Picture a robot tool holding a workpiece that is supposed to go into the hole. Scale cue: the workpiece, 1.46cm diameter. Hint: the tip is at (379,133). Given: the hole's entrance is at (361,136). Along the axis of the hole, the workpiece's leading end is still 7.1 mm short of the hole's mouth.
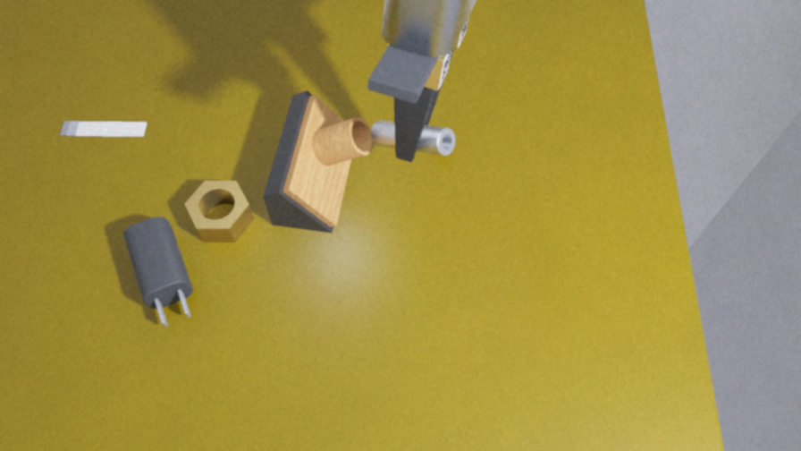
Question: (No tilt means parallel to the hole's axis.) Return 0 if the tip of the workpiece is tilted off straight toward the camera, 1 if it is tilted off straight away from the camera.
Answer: 1
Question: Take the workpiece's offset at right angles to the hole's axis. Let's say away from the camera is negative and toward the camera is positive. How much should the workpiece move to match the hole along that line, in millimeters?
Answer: +8.1 mm
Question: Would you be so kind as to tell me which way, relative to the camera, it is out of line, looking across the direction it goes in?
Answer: Away from the camera
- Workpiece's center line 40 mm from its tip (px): (432,140)
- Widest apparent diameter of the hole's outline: 32 px
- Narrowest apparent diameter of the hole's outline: 18 px
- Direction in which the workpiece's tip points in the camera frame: [-0.73, -0.18, 0.66]
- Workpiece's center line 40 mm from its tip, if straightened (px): (439,114)
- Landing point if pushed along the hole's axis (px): (370,136)
